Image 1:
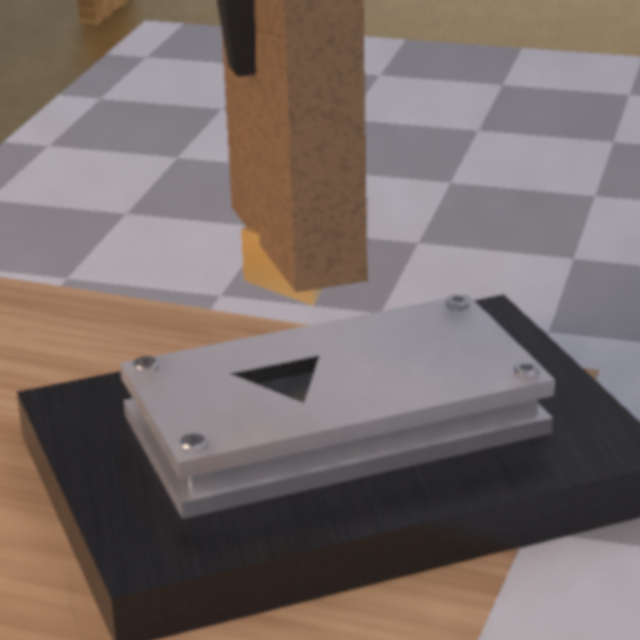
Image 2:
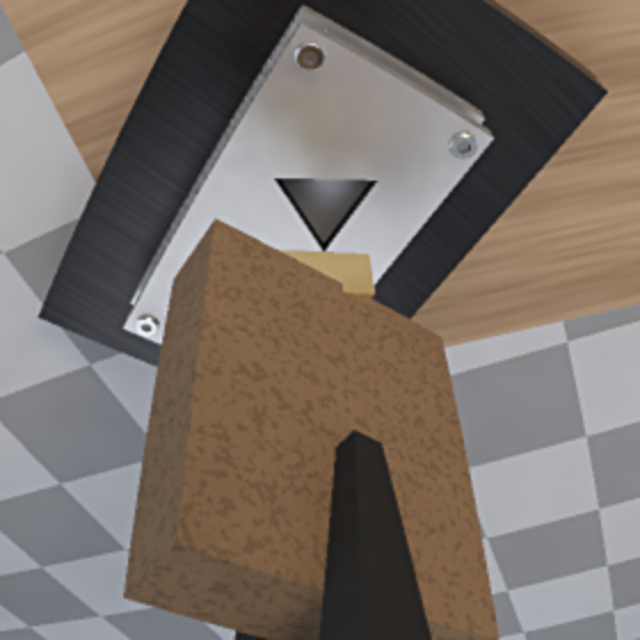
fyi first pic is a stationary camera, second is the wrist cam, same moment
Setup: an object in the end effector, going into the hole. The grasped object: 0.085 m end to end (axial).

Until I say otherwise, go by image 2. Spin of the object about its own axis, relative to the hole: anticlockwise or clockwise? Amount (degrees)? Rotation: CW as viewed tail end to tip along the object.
clockwise, 3 degrees

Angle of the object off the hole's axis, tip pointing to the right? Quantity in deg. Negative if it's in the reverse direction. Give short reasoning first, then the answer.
Tip at [311, 275]
50 mm back along its center line: [318, 447]
If it were straight, that would be at [309, 441]
The difference has a component of 8.1 px to the right
At about 5.62 px/mm, that's 8.1 / 5.62 = 1.4 mm
Its tail end leans asin(1.4 / 50) = 2° that way, so its tip points to the left
Answer: -2

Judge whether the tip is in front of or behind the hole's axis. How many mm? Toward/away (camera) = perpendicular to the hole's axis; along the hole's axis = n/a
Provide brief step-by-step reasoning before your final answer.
Image 2: tip at [311, 275], hole at [325, 204]
Image 1: tip at [297, 285], hole at [284, 377]
Let g be the gap along the axis, d the offset away from image 2's camera, and s the offset to the right in image 2
s ≈ -3.4 mm
In image 2 it looks 15.9 mm out along the axis: 0.51 g + 0.86 d + 0.01 s = 15.9
In image 1 it looks 23.3 mm out along the axis: 0.87 g + 0.38 d + 0.32 s = 23.3
Solving: g = 26.9 mm, d = 2.6 mm
Answer: behind, 2.6 mm

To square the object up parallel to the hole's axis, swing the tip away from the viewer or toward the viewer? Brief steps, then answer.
Tip at [311, 275]
50 mm back along its center line: [318, 447]
If it were straight, that would be at [309, 441]
The difference has a component of 5.7 px away from the viewer
At about 3.71 px/mm, that's 5.7 / 3.71 = 1.5 mm
Its tail end leans asin(1.5 / 50) = 2° that way, so its tip points toward the viewer
Answer: away

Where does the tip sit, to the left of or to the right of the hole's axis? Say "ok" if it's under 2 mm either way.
left

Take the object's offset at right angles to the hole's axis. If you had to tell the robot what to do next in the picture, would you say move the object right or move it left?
I'd say move it right.

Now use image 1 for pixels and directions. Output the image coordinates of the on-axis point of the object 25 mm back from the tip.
[294, 192]

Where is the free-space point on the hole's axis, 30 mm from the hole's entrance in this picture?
[280, 274]

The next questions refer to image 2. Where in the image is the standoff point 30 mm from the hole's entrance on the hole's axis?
[326, 273]

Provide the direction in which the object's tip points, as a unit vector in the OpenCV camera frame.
[-0.02, -0.73, 0.69]

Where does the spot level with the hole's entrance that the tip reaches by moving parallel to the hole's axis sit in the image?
[312, 213]

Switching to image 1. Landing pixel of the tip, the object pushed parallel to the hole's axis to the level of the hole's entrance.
[300, 376]

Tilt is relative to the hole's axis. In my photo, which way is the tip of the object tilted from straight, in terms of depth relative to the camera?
Toward the camera
